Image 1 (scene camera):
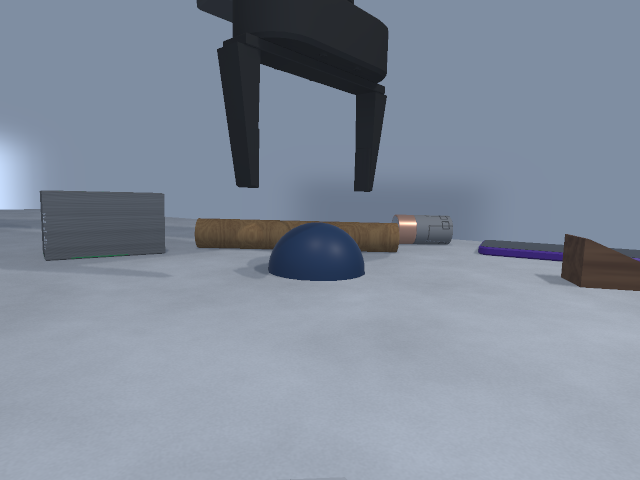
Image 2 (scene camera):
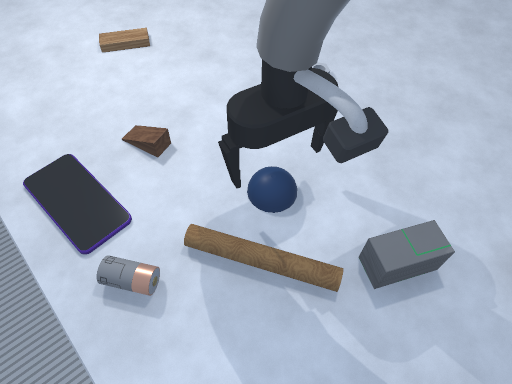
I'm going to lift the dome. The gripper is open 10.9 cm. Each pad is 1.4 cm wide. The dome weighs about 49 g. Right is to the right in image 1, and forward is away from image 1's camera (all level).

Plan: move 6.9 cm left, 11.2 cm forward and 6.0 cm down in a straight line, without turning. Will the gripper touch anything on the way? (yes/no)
yes
